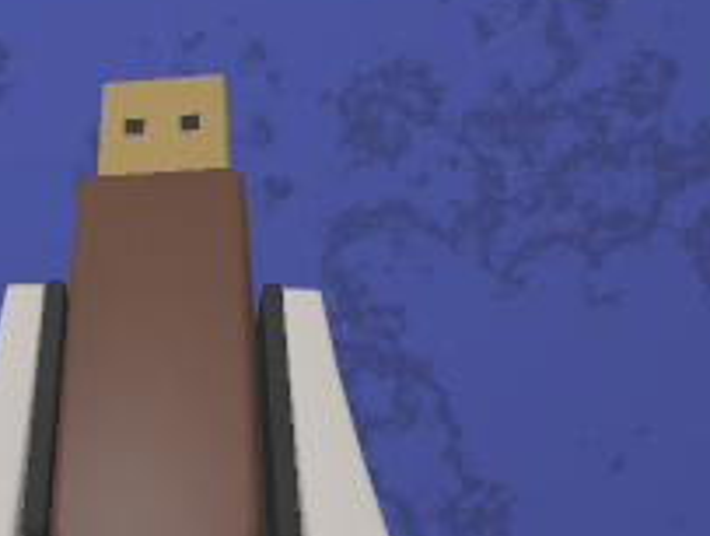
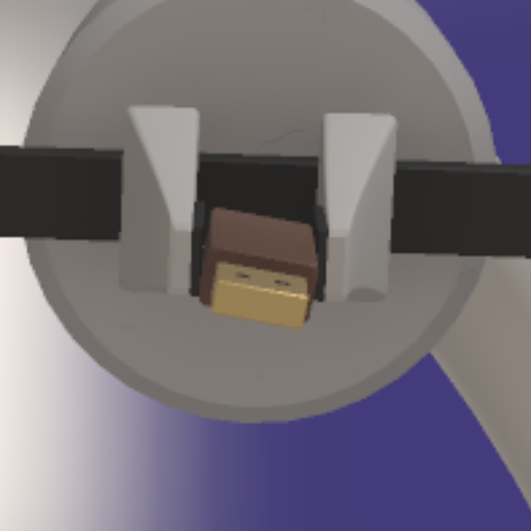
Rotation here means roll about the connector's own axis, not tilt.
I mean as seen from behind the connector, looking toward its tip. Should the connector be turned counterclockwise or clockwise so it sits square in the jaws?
Clockwise
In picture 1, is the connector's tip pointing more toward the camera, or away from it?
Away
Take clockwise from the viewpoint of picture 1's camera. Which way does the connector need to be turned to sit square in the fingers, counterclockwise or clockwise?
Clockwise
